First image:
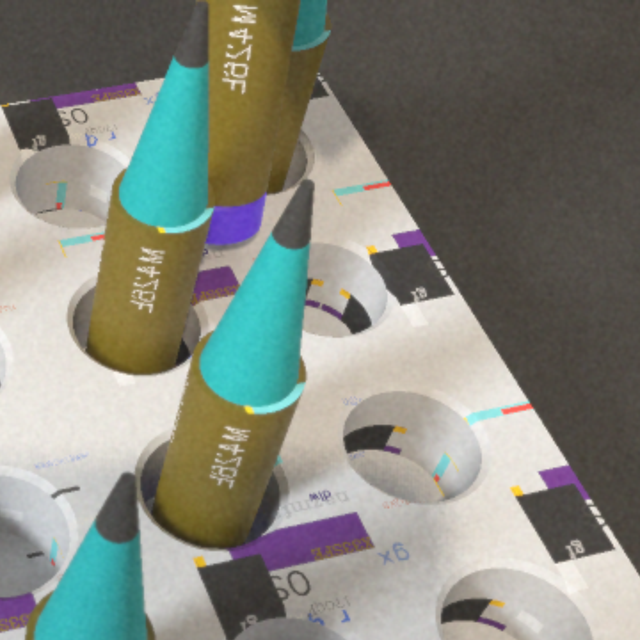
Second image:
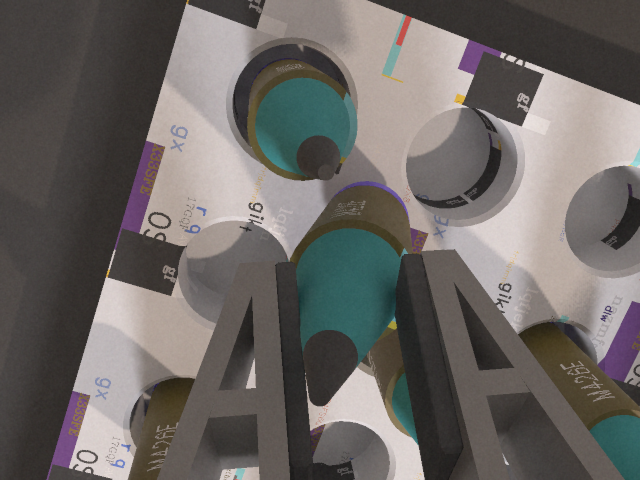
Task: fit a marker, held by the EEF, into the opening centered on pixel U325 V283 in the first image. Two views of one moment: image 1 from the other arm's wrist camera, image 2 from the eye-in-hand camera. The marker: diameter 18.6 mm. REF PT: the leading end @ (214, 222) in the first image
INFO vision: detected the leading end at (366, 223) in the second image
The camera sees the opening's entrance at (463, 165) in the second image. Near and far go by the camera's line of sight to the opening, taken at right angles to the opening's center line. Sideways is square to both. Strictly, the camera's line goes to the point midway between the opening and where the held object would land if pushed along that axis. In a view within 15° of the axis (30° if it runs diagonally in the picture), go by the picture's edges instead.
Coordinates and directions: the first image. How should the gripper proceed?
Swing the marker's rear end 5.5 degrees right and 11.2 degrees closer to the camera, pivoting on its leading end. Shift the marker 24.8 mm right and 3.9 mm closer to the camera. Then slide it straight in.
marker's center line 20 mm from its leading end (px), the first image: (227, 136)
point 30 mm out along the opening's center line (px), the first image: (364, 176)
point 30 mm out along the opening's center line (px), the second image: (509, 195)
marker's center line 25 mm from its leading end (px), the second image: (360, 243)
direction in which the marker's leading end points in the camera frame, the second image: [0.11, -0.18, 0.98]
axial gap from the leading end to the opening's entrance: 5.0 mm
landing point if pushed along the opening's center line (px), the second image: (363, 217)
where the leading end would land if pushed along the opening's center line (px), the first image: (210, 239)

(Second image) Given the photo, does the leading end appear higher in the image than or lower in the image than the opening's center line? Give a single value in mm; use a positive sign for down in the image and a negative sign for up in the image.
11.3

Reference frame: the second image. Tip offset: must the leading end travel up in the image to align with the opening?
yes
